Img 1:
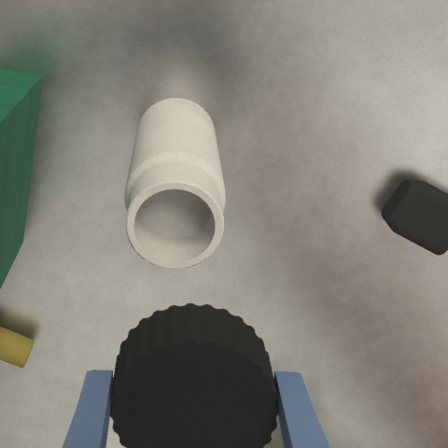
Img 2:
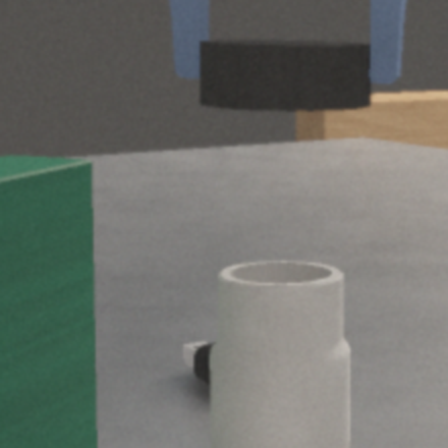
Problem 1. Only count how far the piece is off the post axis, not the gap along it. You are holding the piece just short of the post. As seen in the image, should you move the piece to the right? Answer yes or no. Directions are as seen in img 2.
No
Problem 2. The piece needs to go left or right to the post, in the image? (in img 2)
Left
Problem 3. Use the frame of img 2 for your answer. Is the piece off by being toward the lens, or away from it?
Toward the lens, 15.6 mm.
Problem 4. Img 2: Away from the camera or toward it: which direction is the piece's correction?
Away from the camera.
